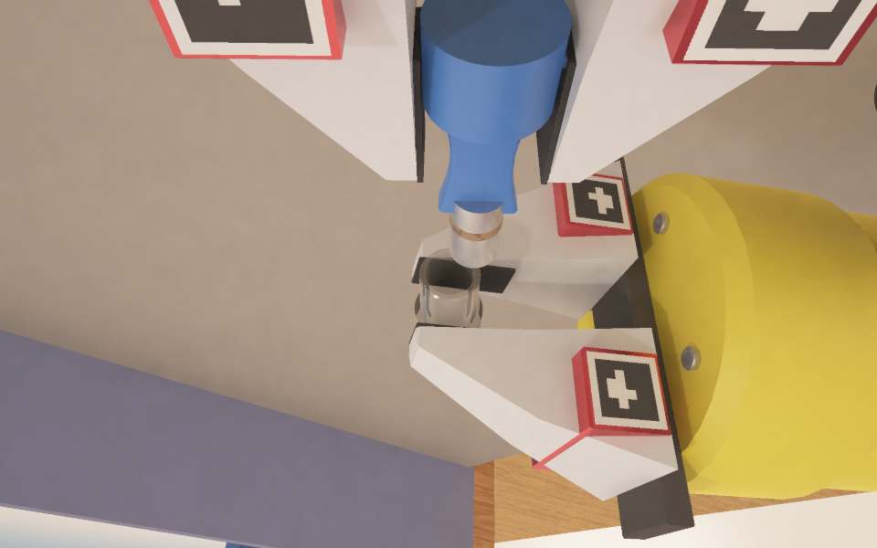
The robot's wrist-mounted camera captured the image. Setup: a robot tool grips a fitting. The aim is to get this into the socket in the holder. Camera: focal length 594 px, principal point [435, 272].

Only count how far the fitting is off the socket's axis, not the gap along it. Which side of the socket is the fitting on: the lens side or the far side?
the lens side
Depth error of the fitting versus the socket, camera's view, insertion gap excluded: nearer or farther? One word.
nearer
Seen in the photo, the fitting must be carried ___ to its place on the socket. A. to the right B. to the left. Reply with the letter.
B
